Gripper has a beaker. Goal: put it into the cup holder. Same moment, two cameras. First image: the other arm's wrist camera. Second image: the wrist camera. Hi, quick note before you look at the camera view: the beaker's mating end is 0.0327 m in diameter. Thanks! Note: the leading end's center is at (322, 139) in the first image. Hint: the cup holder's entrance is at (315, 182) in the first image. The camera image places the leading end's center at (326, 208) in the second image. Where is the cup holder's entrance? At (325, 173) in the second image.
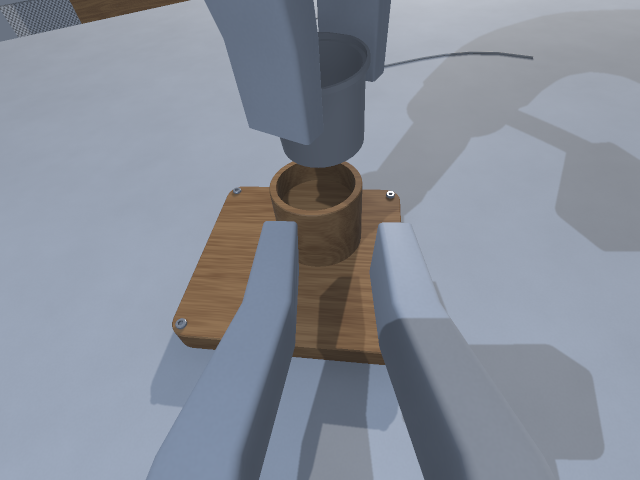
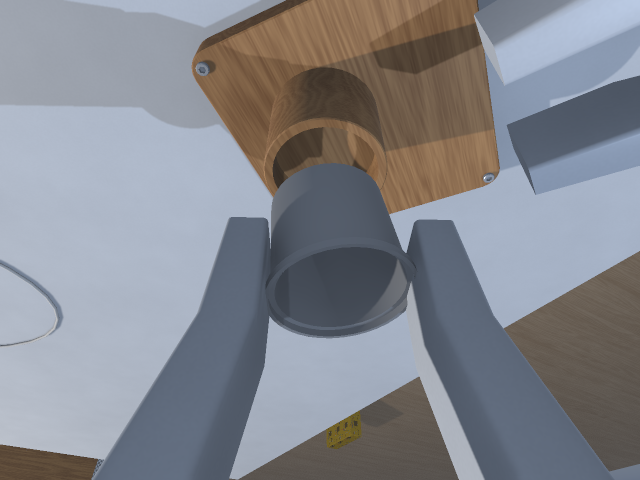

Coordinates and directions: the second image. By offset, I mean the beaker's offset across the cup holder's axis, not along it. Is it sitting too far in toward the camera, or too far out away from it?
Too far in toward the camera

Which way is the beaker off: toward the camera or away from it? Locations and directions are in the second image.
Toward the camera, 5.8 mm.
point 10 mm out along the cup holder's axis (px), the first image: (313, 165)
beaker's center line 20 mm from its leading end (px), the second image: (335, 259)
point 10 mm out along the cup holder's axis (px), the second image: (325, 192)
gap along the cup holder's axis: 24.2 mm
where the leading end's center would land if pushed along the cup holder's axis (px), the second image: (325, 159)
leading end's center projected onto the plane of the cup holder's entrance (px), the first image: (326, 186)
